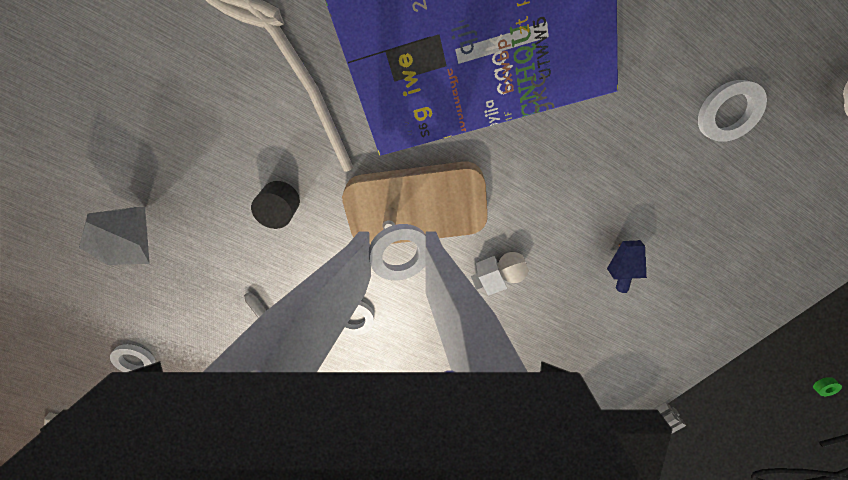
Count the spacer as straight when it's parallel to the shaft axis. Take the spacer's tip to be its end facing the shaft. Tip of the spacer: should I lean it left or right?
Right.
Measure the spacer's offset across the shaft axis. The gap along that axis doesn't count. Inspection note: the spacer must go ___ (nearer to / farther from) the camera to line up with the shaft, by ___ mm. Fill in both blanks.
Farther from, 1.1 mm
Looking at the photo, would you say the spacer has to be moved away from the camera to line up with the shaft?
Yes
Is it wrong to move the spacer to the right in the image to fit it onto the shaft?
Yes
